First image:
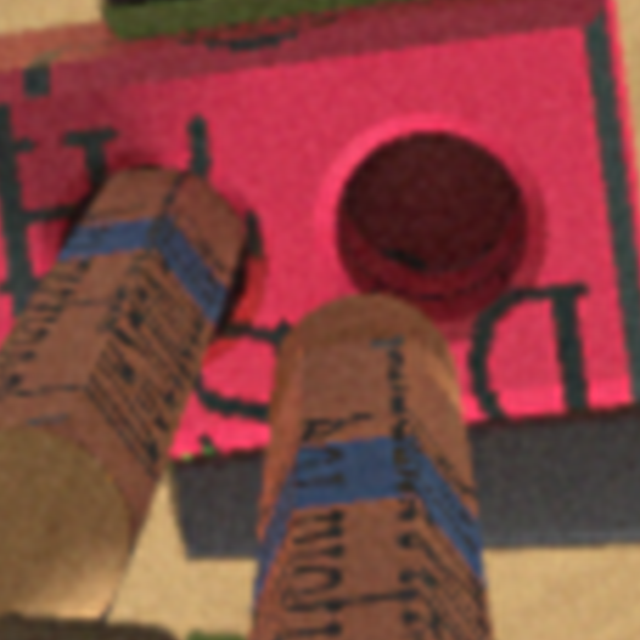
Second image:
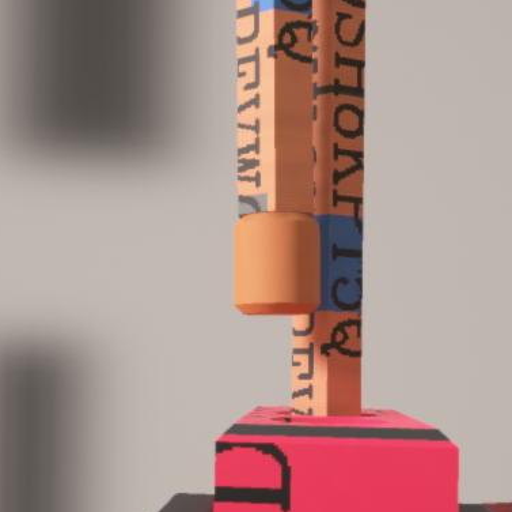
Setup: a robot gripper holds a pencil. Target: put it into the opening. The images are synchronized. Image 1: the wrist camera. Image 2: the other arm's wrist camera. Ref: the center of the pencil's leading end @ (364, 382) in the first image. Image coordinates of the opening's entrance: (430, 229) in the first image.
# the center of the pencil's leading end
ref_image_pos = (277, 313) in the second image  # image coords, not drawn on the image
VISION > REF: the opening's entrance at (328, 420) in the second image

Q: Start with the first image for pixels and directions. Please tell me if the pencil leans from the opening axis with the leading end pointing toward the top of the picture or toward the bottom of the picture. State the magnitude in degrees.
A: 1.0° up
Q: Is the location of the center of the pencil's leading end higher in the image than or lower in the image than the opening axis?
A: lower
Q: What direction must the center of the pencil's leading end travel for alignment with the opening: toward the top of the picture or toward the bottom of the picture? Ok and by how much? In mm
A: 6.4 mm up
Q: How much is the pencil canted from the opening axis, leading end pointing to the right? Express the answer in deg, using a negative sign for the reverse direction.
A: -1.2
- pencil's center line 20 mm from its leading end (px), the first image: (366, 467)
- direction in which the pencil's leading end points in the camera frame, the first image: [0.11, -0.10, 0.99]
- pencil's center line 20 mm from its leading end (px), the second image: (275, 138)
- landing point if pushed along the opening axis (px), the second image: (275, 417)
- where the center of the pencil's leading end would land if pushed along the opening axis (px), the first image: (368, 343)
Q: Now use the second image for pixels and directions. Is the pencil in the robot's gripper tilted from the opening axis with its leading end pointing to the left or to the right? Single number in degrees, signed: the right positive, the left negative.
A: +1.2
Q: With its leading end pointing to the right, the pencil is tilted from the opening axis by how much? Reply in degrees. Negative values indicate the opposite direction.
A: +1.2
